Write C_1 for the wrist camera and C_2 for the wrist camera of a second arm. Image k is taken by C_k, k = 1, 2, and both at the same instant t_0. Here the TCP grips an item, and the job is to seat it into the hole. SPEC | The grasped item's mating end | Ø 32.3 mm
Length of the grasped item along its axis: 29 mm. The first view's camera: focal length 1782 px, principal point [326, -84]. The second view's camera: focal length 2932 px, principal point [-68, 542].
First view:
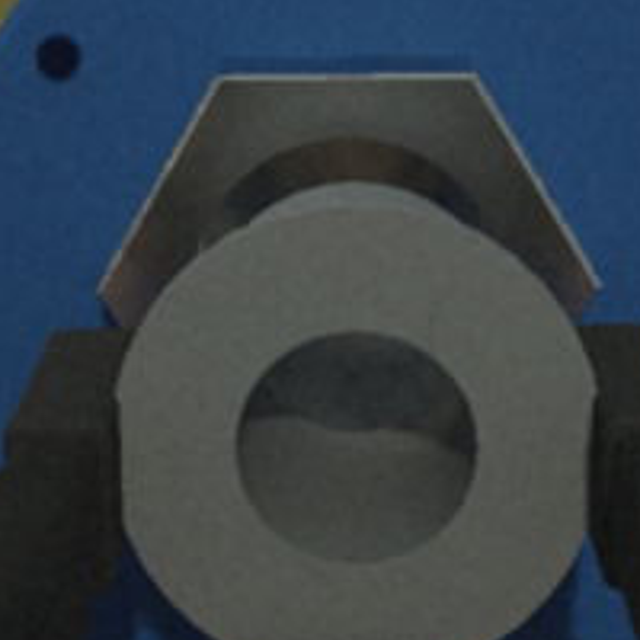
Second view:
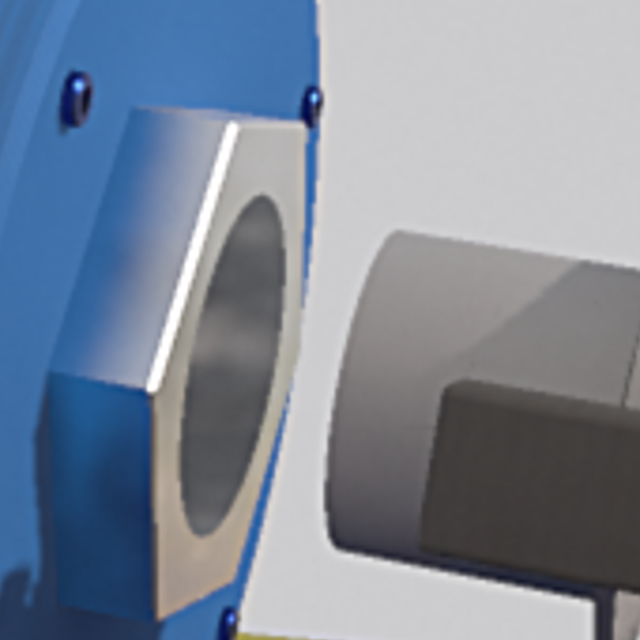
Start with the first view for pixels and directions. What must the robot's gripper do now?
It's lined up and straight, so push it straight in.
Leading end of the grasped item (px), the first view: [355, 333]
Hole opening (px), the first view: [348, 290]
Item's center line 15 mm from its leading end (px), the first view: [355, 388]
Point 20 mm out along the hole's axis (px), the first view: [348, 354]
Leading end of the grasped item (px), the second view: [370, 391]
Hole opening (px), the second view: [234, 367]
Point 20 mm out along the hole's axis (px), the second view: [429, 402]
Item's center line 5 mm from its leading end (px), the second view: [419, 400]
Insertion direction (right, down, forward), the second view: [-0.92, -0.19, 0.33]
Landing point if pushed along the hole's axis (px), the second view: [236, 366]
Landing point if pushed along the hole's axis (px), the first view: [354, 290]
